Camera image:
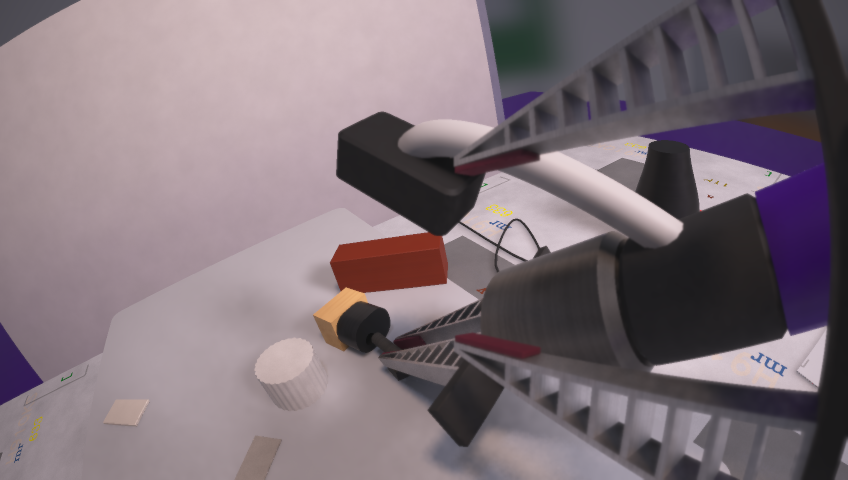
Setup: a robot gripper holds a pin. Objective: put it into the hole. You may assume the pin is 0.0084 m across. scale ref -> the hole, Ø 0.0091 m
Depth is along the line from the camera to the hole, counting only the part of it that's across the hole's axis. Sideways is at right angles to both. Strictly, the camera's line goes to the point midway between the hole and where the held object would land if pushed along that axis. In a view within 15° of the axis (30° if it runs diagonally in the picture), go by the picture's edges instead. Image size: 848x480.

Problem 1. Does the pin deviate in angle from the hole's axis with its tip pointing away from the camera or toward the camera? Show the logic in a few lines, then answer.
Tip at (376, 338)
10 mm back along its center line: (384, 344)
If it were straight, that would be at (387, 342)
The difference has a component of 1.3 px toward the camera
At about 0.92 px/mm, that's 1.3 / 0.92 = 1.4 mm
Its back end leans asin(1.4 / 10) = 8° that way, so its tip points away from the camera
So: away
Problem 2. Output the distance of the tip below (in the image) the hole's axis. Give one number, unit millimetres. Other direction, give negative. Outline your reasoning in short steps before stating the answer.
Tip at (376, 338), hole at (370, 339)
Gap along the axis ≈ 7.2 mm
Pushed straight in, it lands at (368, 334)
Its miss has a component of 3.1 px up in the image
Scale that way ≈ 1.42 px/mm
Offset = 3.1 / 1.42 = 2.2 mm
So: -2.2
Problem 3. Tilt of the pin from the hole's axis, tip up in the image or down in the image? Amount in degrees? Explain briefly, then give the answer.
Tip at (376, 338)
10 mm back along its center line: (384, 344)
If it were straight, that would be at (387, 342)
The difference has a component of 2.9 px down in the image
At about 1.49 px/mm, that's 2.9 / 1.49 = 1.9 mm
Its back end leans asin(1.9 / 10) = 11° that way, so its tip points up in the image
So: up, 11°
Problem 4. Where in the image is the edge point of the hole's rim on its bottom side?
(368, 345)
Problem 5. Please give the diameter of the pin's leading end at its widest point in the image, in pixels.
12 px
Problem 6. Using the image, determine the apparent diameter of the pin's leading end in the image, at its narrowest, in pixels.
9 px
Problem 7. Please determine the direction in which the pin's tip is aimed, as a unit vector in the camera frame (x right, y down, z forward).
[-0.63, -0.26, 0.73]
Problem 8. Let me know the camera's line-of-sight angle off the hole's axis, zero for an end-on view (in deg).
50°
